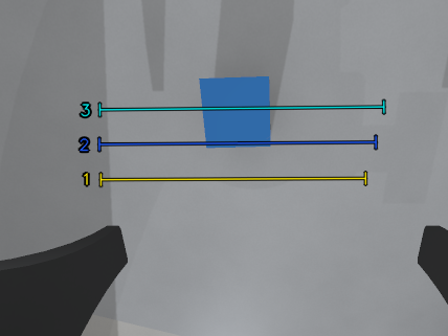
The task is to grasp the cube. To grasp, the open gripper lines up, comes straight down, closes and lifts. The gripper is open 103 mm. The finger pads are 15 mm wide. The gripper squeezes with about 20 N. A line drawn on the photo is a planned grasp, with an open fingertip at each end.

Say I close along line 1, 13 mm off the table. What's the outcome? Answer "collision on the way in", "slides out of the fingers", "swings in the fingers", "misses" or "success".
misses
